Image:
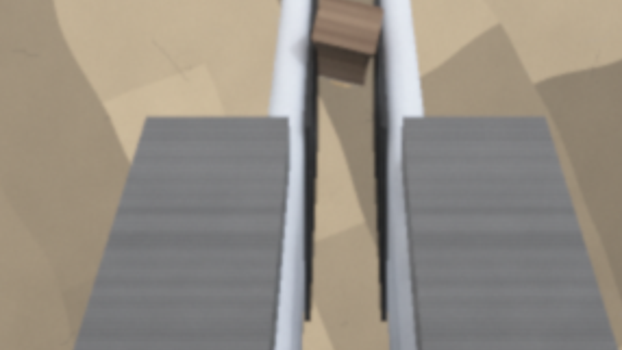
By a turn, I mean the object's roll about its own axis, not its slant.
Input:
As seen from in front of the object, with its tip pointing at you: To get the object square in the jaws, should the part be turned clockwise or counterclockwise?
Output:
clockwise
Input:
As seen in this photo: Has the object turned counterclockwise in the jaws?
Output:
no
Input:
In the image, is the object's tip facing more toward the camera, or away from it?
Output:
away
